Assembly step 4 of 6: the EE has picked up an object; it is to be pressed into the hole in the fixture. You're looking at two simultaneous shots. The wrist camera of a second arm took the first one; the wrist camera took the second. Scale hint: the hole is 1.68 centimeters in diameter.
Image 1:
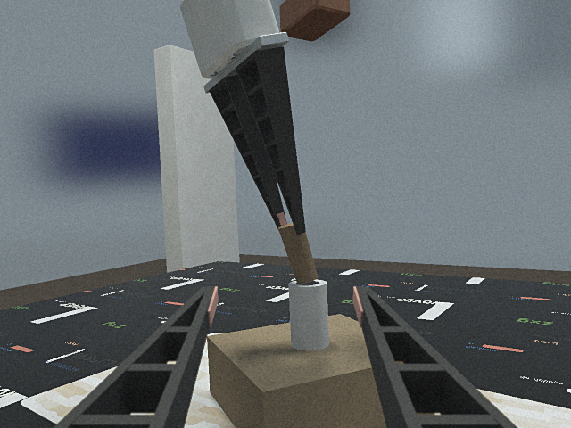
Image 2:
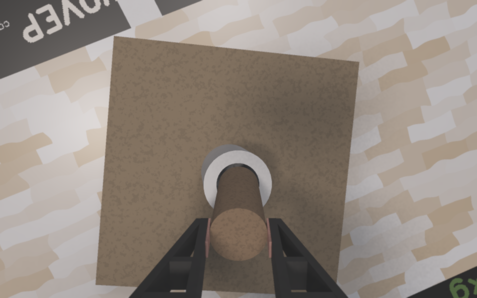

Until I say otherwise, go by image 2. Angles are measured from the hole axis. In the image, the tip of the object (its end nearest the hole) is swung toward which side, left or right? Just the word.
right

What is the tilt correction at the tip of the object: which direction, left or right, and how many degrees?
Left, 6°

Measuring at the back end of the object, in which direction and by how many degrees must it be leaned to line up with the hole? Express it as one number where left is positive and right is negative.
-6°

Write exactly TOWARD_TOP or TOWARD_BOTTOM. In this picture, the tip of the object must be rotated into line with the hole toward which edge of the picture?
TOWARD_BOTTOM

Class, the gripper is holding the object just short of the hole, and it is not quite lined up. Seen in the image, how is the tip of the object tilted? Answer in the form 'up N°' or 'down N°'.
up 13°
